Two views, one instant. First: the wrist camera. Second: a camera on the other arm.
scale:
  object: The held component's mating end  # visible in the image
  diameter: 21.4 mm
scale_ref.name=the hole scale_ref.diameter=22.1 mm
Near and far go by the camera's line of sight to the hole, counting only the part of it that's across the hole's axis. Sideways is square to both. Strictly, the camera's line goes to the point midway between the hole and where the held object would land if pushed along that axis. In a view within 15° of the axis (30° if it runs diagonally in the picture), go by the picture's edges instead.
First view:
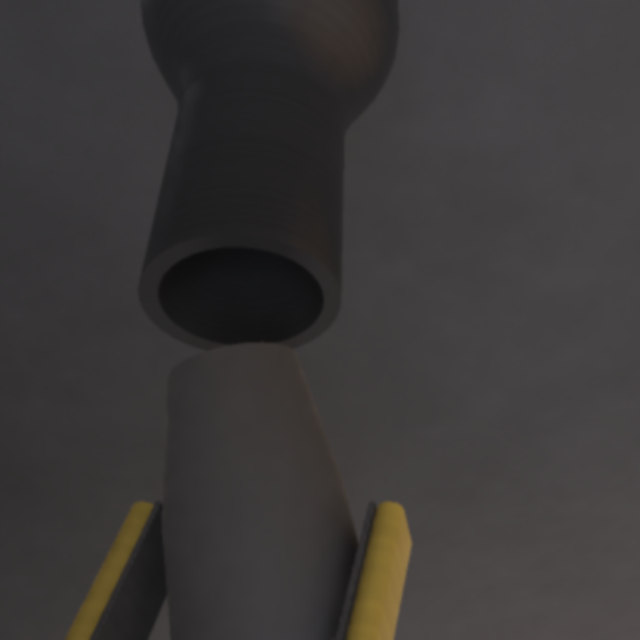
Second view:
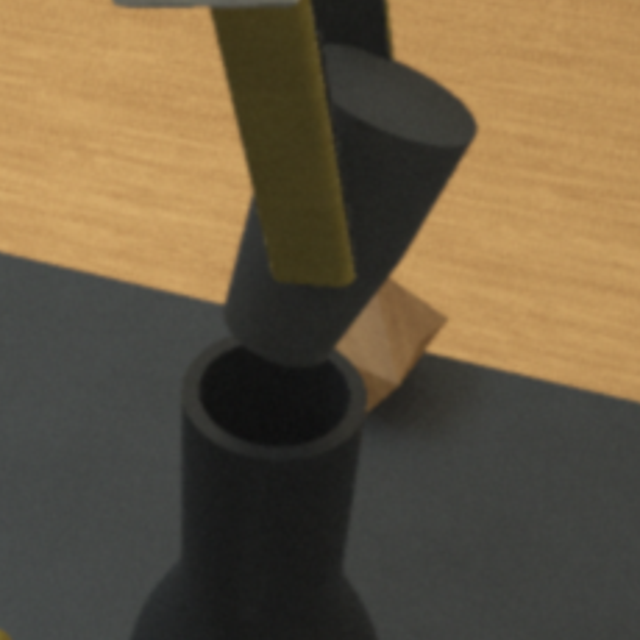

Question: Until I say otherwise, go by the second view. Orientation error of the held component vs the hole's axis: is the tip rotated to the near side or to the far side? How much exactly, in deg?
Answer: Near side, 5°
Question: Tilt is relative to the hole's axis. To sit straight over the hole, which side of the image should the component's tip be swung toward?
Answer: Right
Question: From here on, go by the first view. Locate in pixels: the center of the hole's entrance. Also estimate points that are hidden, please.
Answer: x=243, y=299
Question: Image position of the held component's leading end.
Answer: x=234, y=368
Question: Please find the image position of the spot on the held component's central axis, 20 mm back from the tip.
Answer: x=258, y=515
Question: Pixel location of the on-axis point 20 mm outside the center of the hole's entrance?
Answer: x=229, y=419
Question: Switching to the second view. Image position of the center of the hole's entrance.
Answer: x=274, y=391
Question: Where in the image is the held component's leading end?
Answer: x=277, y=327
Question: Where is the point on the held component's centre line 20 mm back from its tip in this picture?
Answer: x=333, y=211
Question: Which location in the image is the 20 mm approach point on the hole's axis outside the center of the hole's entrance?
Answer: x=282, y=284
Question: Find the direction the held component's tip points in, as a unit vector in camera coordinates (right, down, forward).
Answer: [-0.32, 0.76, 0.57]
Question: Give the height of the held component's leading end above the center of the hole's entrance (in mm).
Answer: 12.2 mm
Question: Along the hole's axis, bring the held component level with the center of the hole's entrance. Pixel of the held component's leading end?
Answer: x=272, y=390
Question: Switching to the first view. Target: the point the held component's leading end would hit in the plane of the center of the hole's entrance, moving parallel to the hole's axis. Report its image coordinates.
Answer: x=242, y=298
